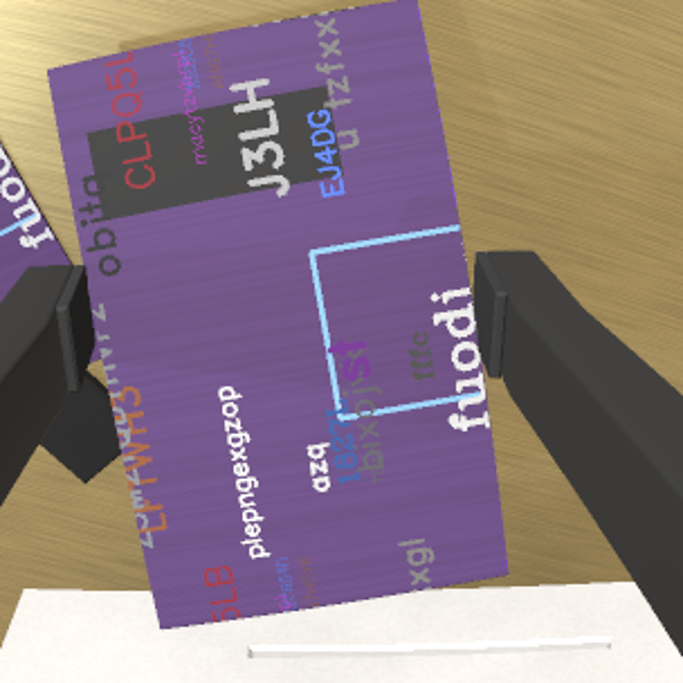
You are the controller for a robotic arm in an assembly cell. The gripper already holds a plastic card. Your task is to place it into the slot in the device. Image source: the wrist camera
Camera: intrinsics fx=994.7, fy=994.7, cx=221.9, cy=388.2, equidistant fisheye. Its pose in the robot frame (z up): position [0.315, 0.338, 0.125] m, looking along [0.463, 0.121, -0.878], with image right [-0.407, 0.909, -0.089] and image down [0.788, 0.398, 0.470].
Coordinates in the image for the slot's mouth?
[434, 649]
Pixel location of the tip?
[333, 604]
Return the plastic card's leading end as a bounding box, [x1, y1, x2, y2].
[169, 575, 500, 629]
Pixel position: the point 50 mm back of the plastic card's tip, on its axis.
[276, 276]
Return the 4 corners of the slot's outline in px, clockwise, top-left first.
[258, 648], [604, 638], [605, 645], [258, 654]
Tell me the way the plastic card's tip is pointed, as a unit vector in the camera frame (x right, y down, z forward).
[0.18, 0.97, 0.15]
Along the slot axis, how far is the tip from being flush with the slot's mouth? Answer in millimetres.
3.7 mm
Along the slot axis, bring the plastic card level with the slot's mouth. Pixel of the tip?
[334, 622]
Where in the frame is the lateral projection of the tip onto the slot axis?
[436, 630]
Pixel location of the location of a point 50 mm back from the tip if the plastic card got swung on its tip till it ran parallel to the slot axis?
[328, 298]
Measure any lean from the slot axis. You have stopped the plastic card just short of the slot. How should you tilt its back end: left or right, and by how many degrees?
Right, 10°
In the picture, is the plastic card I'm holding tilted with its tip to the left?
No
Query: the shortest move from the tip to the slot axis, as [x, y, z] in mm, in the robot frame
[-7.1, 13.3, 6.5]
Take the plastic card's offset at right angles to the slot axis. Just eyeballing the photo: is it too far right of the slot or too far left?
It's too far left.
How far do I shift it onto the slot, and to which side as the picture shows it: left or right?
15.4 mm to the right
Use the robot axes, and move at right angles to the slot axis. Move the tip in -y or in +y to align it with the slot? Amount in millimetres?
+y, 13.3 mm
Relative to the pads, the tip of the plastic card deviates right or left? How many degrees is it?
Right, 8°
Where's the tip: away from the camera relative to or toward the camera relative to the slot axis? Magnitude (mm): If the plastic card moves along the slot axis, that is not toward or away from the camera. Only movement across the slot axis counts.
Away, 5.5 mm
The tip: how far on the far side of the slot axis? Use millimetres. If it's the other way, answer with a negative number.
5.5
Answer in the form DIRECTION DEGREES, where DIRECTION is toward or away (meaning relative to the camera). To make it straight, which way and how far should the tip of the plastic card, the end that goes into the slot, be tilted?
away 17
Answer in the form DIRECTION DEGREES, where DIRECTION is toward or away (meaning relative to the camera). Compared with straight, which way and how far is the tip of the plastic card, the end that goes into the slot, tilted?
toward 17
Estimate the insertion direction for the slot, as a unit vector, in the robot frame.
[0.88, 0.47, 0.00]
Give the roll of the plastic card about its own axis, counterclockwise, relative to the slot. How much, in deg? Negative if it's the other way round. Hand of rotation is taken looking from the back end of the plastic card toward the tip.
3
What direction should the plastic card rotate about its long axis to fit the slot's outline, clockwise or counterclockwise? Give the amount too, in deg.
Clockwise, 3°
